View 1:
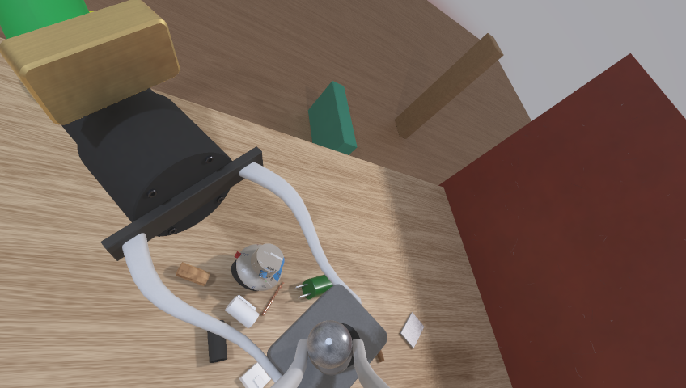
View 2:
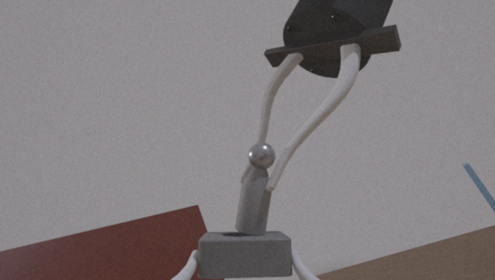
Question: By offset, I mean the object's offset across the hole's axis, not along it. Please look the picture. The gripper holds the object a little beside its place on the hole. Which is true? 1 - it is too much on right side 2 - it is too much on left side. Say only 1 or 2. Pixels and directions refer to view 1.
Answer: 2

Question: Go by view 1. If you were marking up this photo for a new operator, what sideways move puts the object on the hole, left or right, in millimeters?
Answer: Right, 5 mm

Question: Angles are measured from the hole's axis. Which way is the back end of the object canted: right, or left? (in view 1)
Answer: It's canted left.

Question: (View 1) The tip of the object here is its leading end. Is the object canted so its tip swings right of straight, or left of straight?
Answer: Right

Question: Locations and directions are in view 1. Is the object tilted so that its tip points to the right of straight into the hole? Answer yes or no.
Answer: yes

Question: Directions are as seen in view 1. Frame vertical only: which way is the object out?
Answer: Toward the bottom

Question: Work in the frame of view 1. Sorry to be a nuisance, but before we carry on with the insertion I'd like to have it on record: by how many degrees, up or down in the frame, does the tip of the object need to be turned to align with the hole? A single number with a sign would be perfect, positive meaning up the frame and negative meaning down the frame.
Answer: +2.2°
